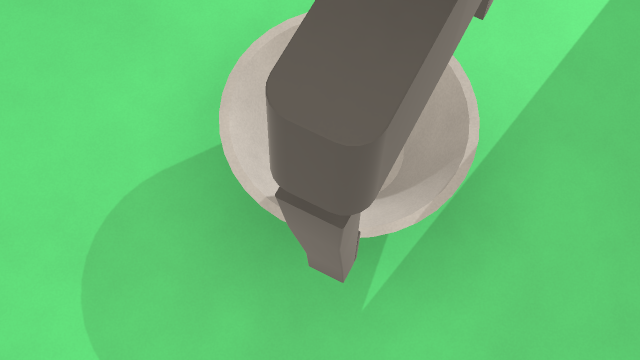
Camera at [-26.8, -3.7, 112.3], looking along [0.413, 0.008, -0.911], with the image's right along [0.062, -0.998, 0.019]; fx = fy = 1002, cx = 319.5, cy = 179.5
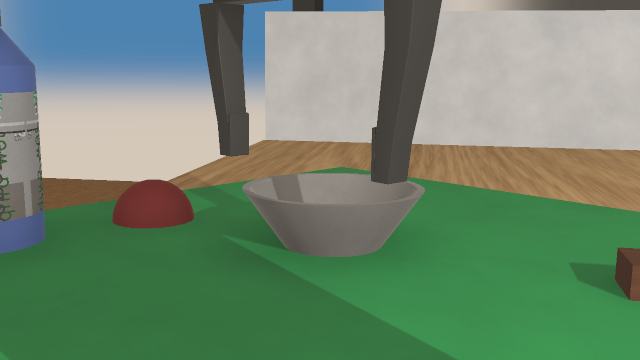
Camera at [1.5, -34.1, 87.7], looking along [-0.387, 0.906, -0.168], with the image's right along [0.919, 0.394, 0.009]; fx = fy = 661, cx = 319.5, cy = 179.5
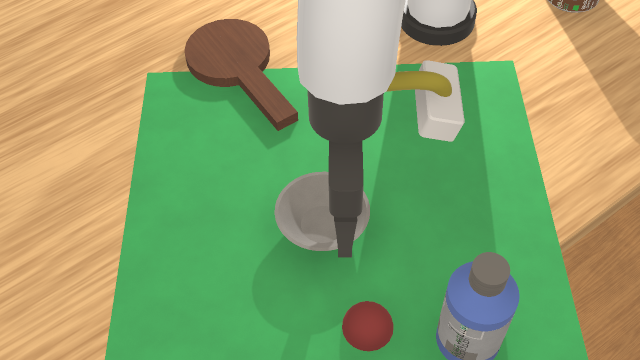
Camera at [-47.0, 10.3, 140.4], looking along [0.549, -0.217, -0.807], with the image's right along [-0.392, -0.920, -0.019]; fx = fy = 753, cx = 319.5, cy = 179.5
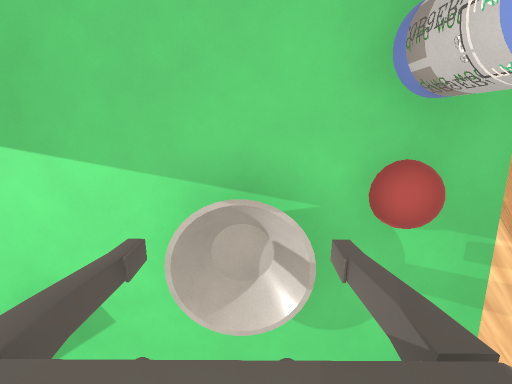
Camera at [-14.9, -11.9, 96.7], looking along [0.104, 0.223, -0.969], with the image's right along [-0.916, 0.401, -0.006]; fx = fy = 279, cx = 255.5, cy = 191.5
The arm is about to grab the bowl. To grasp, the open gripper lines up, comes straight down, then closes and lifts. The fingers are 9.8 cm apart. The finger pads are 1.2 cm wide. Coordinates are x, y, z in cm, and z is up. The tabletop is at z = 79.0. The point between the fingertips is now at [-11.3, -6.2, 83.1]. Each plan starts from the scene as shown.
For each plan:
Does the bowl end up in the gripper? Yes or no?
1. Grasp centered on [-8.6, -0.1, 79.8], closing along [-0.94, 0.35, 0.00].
No
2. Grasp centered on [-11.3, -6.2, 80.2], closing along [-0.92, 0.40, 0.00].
Yes
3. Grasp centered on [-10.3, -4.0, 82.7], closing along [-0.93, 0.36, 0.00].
No
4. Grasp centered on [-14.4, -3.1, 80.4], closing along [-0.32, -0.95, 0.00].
No
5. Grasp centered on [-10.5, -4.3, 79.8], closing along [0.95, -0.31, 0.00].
Yes
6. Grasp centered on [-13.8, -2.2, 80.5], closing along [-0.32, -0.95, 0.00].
No
